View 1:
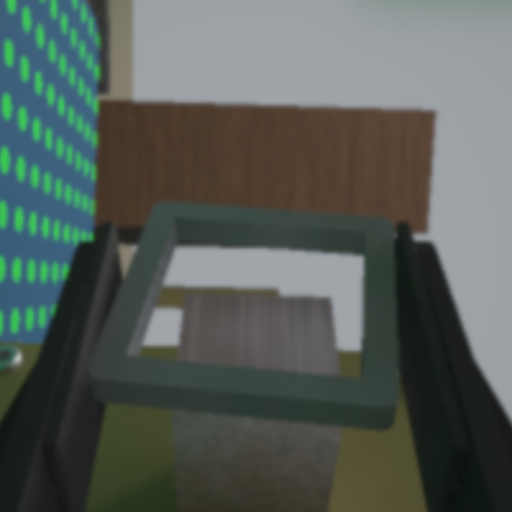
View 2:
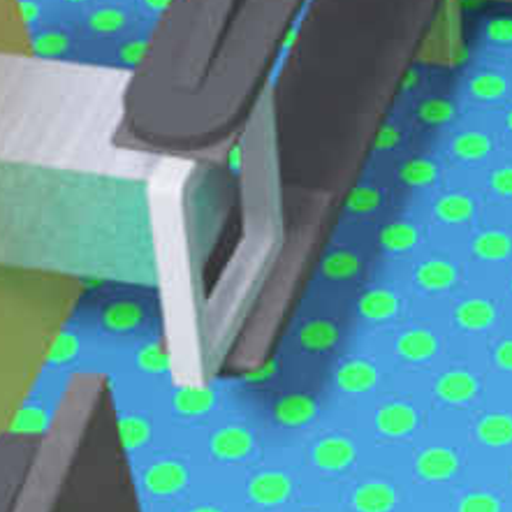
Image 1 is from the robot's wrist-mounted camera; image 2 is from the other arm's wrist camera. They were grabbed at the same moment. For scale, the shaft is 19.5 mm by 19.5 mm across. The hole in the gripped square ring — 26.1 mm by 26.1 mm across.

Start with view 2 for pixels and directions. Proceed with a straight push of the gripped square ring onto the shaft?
No. Turn the gripped square ring 7° anticlockwise, as seen from its back end. Move the gripped square ring 0.33 cm toward the top of the picture and 0.31 cm further from the camera. Then push it straight on.

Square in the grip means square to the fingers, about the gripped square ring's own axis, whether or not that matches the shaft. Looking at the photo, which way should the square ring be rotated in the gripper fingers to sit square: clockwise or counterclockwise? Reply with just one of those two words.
counterclockwise

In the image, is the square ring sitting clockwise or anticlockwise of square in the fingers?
clockwise
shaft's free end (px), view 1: (258, 348)
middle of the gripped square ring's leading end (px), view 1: (257, 312)
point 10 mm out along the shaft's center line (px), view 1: (261, 287)
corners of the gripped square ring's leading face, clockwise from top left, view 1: (158, 223), (390, 241), (394, 434), (88, 403)
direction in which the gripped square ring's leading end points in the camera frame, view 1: [0.00, 0.78, 0.63]
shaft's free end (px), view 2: (203, 187)
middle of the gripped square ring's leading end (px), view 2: (205, 213)
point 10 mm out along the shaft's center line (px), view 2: (276, 198)
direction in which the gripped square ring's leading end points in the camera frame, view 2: [-0.98, -0.17, 0.04]
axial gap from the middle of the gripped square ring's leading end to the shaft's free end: 0.17 cm
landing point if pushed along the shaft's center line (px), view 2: (192, 211)
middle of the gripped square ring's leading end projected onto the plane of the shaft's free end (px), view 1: (257, 322)

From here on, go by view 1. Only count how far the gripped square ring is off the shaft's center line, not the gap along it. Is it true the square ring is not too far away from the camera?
No

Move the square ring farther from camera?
No
